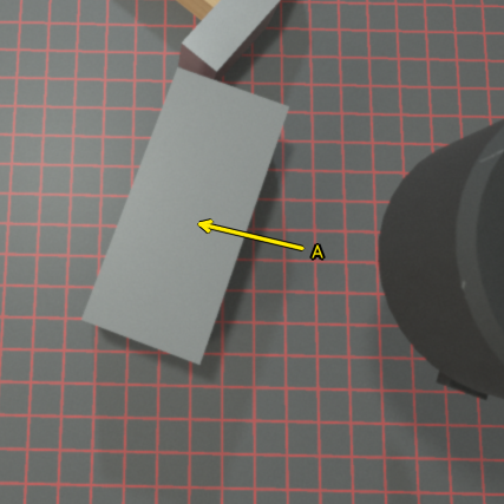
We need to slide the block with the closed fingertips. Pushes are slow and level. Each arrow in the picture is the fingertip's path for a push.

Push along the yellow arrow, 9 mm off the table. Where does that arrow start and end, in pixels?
From (302, 248) to (200, 224)

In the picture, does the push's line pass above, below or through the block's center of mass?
Through it

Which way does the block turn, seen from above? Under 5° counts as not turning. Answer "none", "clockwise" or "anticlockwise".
none
